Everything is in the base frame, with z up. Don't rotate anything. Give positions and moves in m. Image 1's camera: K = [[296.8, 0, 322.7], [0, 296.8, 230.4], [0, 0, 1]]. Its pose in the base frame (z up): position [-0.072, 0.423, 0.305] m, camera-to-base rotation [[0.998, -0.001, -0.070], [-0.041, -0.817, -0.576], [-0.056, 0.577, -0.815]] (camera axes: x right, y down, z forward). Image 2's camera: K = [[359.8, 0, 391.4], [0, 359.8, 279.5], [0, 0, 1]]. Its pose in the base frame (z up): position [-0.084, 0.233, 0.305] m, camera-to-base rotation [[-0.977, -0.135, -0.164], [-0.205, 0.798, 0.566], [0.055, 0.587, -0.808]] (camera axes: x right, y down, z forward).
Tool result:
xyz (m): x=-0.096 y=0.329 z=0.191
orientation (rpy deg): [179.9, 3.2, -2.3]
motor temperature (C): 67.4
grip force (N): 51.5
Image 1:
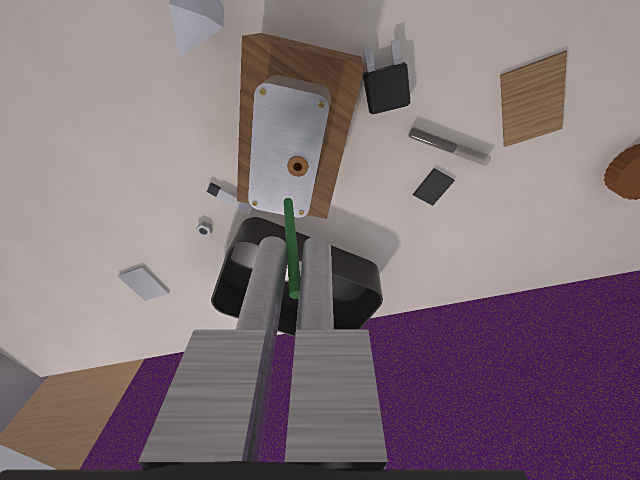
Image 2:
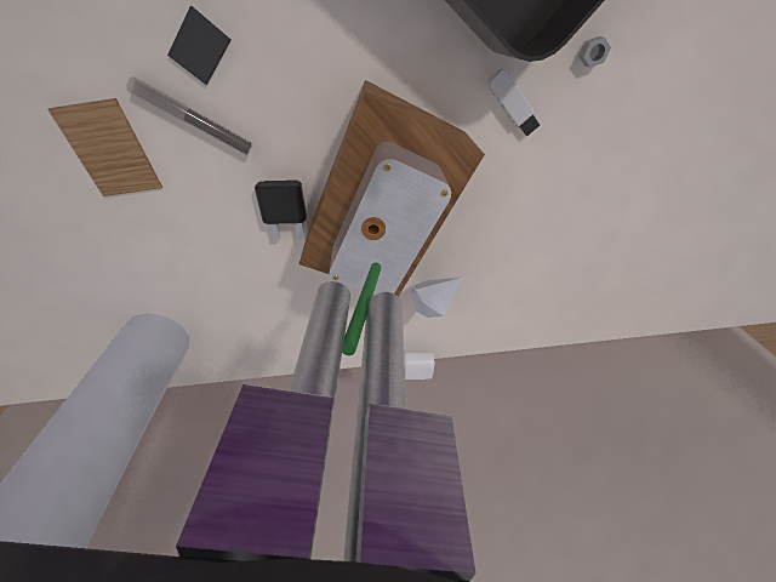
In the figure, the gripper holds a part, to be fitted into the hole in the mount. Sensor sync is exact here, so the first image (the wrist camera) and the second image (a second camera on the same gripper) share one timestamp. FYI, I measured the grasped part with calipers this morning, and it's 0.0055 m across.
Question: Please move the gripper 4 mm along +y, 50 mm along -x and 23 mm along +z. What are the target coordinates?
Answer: x=-0.146 y=0.333 z=0.214

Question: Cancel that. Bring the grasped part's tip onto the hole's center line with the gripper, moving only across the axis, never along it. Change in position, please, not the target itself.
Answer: x=0.000 y=0.003 z=0.000
